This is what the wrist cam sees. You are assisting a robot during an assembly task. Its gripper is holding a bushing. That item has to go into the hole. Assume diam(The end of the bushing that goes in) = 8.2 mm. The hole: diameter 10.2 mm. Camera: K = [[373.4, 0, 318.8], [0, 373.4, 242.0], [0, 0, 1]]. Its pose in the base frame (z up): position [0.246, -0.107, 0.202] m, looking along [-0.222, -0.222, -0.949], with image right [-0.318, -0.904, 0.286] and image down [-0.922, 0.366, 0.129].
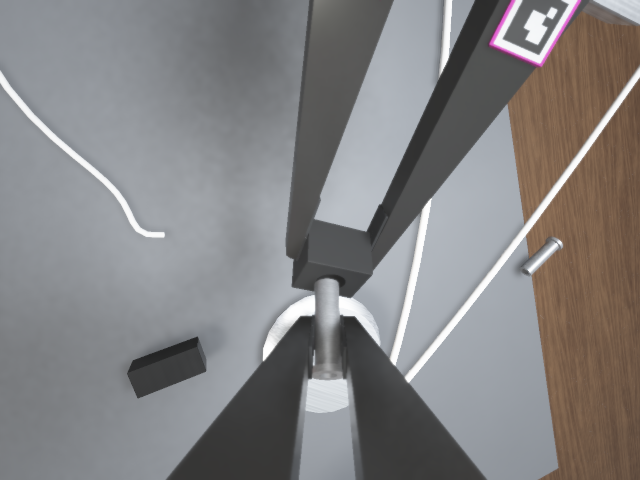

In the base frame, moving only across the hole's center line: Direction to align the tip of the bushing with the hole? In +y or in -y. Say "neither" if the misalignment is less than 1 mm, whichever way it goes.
-y
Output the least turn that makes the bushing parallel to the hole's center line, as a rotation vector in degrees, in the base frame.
[0, 2, -2]
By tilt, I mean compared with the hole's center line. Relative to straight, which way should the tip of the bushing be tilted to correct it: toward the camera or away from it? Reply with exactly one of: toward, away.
away
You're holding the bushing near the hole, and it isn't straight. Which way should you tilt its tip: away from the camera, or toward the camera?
away
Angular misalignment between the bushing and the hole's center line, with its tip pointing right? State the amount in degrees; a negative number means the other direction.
-1
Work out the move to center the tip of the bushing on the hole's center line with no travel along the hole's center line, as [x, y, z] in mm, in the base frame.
[-0.2, -1.3, 0.7]
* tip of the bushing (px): (326, 284)
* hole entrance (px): (330, 282)
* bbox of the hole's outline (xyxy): [315, 274, 345, 289]
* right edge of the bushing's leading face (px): (338, 284)
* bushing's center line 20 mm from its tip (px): (327, 341)
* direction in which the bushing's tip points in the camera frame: [-0.01, -0.83, 0.56]
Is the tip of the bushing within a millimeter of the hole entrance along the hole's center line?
yes
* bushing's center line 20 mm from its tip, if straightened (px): (326, 340)
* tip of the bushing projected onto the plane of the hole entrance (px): (326, 282)
